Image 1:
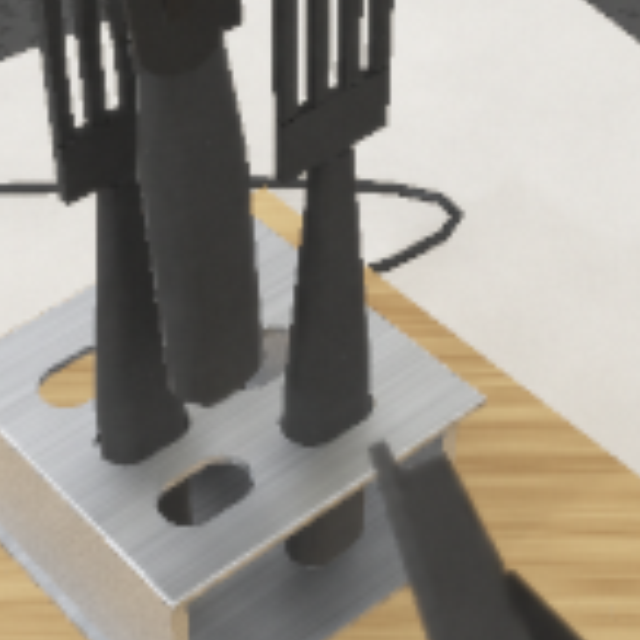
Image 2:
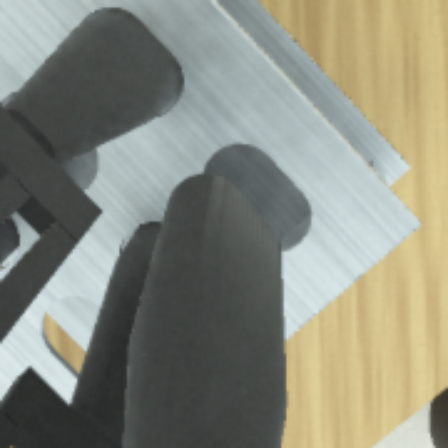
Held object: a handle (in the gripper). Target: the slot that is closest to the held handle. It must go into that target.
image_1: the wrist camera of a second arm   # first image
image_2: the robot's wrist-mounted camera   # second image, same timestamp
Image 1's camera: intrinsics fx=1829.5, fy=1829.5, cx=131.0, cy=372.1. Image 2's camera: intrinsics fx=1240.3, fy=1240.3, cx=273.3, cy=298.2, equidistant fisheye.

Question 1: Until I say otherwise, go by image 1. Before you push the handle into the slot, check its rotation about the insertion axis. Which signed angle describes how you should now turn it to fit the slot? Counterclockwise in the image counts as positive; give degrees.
+2°
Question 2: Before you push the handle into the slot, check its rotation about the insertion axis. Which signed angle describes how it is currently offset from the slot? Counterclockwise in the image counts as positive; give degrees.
-2°
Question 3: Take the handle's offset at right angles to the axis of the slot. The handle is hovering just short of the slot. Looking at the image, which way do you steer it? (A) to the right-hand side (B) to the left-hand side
B
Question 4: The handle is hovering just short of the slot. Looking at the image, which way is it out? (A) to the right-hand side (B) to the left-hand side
A
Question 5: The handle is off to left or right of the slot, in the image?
Right
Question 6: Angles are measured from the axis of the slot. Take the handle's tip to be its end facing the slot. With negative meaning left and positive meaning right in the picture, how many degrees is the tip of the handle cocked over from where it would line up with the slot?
2°
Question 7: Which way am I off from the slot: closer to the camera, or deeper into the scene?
Deeper into the scene.
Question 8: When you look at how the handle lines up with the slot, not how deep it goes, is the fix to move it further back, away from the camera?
No
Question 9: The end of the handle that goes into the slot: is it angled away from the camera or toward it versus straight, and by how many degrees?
Away from the camera, 4°
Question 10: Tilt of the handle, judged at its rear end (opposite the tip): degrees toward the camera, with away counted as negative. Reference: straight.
4°
